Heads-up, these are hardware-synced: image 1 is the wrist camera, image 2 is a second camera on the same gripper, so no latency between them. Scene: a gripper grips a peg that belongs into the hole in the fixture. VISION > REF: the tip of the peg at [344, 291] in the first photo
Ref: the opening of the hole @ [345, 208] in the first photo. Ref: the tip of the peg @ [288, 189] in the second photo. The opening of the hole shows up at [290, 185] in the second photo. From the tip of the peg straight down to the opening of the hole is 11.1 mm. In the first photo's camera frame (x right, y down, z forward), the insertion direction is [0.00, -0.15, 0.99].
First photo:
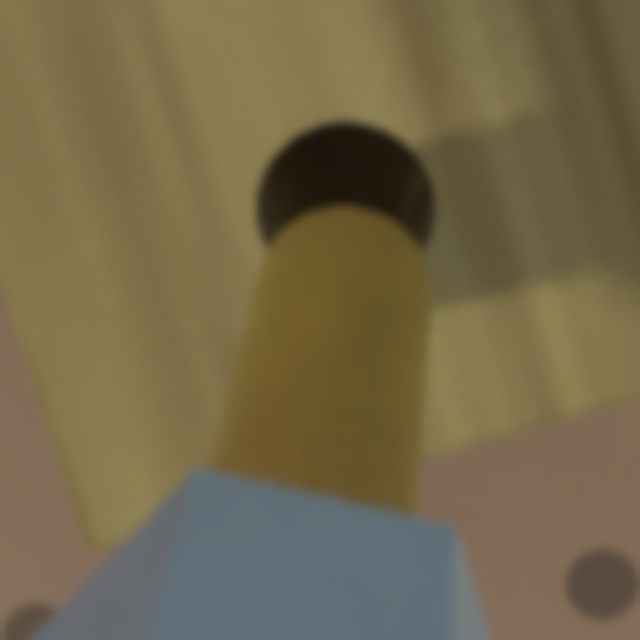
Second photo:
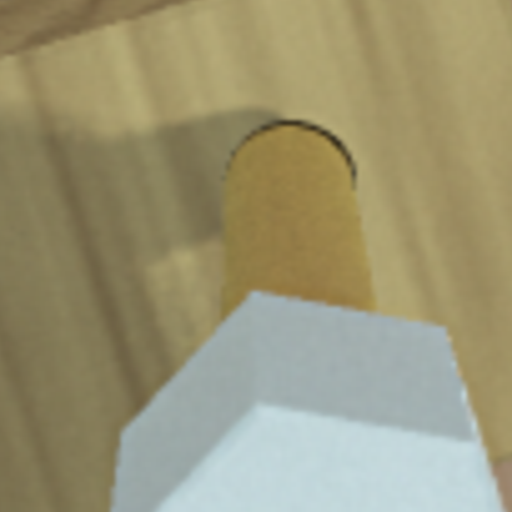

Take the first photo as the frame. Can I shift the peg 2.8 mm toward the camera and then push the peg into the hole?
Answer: Not yet. Tilt the peg's rear end 2.2° right, pivoting on its leading end. Then make that move, and push it straight in.
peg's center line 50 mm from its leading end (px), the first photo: [297, 577]
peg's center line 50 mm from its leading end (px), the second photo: [305, 380]
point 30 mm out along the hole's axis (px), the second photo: [286, 282]
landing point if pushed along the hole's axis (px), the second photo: [290, 157]
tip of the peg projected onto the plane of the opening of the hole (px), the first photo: [346, 245]
